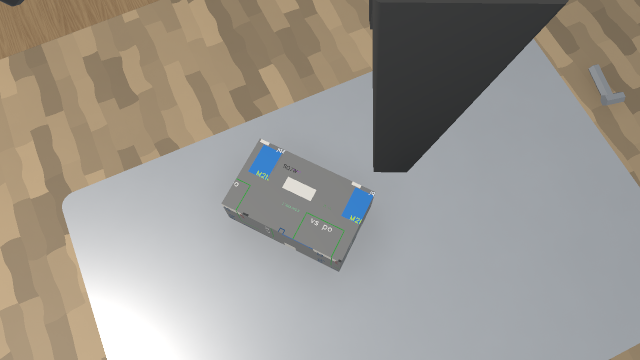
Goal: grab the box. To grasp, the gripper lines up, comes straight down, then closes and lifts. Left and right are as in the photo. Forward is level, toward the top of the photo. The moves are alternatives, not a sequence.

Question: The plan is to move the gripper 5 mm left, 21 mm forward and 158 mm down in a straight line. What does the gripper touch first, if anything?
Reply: The box

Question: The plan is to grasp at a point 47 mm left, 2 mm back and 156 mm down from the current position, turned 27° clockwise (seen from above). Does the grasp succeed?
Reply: Yes.

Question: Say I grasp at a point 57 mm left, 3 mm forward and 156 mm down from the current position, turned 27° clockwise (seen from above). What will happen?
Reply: It's held firmly, and lifts cleanly.

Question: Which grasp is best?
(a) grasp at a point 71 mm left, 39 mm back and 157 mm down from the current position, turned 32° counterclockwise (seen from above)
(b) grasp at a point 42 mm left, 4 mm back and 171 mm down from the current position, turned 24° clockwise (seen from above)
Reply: (b)

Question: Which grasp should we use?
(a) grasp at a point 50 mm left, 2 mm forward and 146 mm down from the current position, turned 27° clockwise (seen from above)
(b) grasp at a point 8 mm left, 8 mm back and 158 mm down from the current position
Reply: (a)

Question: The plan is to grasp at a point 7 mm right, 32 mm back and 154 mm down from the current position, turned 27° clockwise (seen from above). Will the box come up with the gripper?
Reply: No

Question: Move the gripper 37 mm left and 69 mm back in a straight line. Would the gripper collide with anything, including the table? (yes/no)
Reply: no

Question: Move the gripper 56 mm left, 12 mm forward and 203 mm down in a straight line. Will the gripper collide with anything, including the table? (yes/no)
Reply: yes

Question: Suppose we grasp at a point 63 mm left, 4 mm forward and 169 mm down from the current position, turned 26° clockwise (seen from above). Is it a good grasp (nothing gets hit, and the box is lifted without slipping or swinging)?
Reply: Yes

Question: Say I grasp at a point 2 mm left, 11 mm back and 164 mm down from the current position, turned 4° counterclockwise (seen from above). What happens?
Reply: It slips out as the fingers close.
